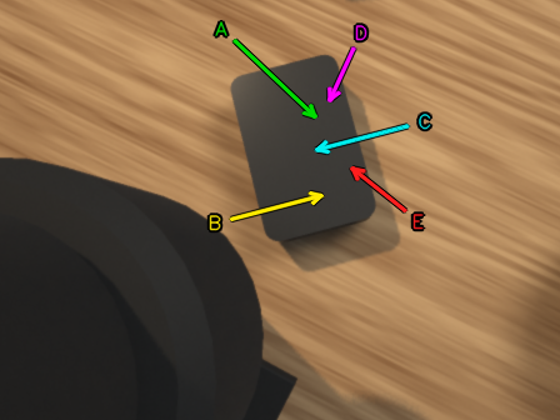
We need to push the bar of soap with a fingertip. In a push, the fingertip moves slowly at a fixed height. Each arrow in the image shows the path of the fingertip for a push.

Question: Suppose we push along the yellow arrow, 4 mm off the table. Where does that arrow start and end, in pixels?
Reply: From (231, 219) to (321, 195)

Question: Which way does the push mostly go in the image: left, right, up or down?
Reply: right

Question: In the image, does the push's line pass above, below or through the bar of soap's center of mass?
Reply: Below it

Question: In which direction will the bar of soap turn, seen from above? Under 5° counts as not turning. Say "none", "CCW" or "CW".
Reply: CCW
